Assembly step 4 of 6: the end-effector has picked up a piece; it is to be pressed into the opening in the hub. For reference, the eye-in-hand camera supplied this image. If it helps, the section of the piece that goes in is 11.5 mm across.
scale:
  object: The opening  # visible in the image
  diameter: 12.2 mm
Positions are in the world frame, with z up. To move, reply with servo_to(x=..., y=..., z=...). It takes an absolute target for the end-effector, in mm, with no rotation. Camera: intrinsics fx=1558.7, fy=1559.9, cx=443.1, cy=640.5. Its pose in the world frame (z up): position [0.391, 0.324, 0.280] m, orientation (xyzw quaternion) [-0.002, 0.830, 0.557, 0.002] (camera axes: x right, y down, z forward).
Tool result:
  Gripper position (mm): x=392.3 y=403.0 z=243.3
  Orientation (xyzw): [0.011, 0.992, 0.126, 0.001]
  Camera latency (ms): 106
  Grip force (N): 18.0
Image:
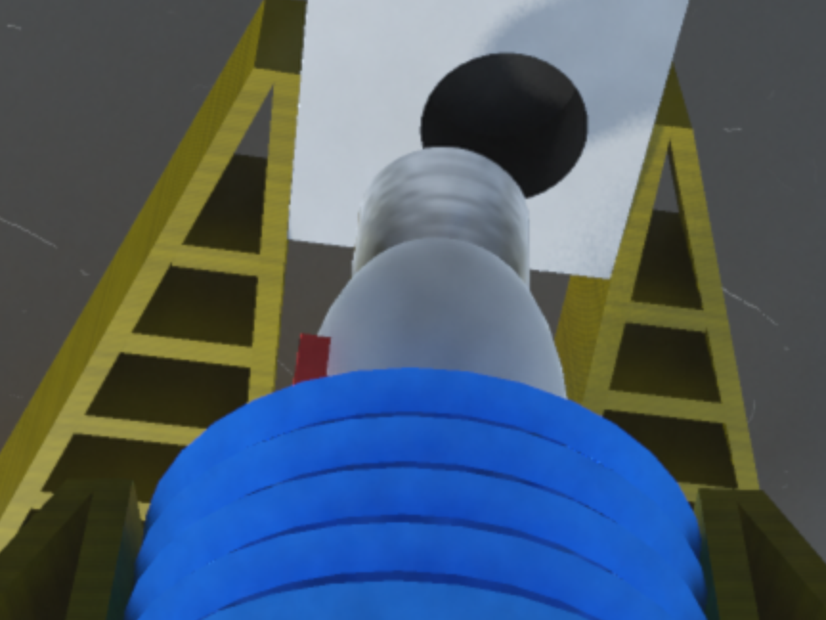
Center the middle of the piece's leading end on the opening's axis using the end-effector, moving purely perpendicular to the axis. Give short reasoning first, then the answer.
Now at x=392.3 y=403.0 z=243.3
Move by x=-4.3 y=0.4 z=0.1
x: 392.3 - 4.3 = 388.0
y: 403.0 + 0.4 = 403.4
z: 243.3 + 0.1 = 243.4
Final answer: servo_to(x=388.0, y=403.4, z=243.4)

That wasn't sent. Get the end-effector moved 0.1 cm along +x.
servo_to(x=393.3, y=403.0, z=243.3)
